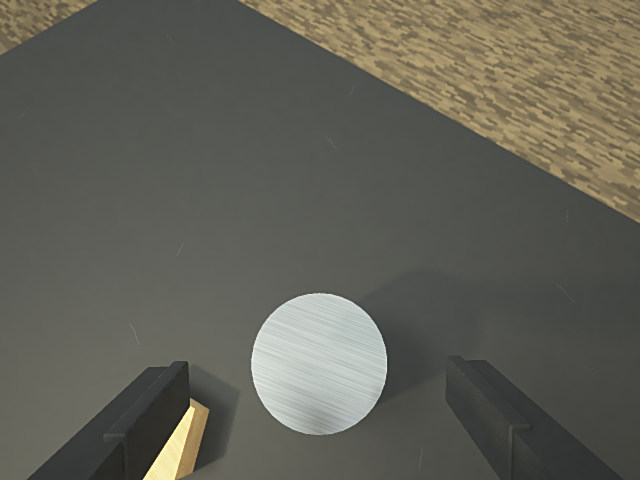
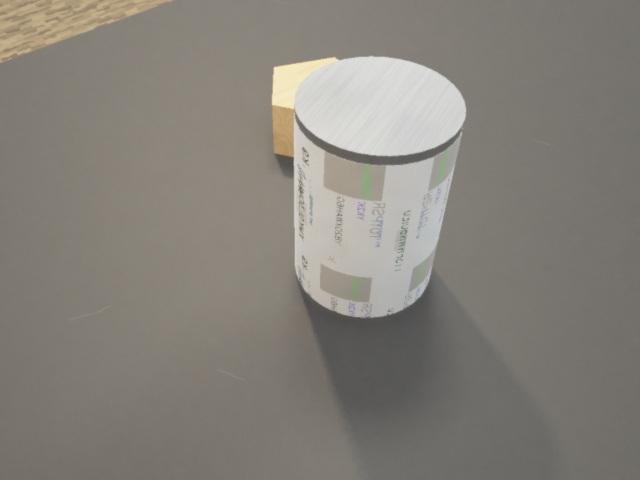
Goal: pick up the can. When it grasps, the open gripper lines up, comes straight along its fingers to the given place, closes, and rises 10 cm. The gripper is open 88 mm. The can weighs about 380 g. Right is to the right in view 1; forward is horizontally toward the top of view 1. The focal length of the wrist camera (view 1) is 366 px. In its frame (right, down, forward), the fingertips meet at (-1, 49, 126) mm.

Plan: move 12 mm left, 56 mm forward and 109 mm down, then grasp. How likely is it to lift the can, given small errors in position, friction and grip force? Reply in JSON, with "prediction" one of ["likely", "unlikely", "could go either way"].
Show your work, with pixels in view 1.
Open fingertips: (236, 308) and (365, 305)
Their height above the table: 75 mm
Way in: a finger hits the can at (378, 339).
Answer: {"prediction": "unlikely"}

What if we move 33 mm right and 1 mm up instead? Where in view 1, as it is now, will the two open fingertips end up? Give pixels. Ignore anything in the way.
(285, 383) and (542, 378)

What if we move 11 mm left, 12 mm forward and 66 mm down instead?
(212, 370) and (381, 366)

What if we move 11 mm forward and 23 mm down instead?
(211, 359) and (423, 354)

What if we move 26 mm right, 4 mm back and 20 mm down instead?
(271, 400) and (496, 395)
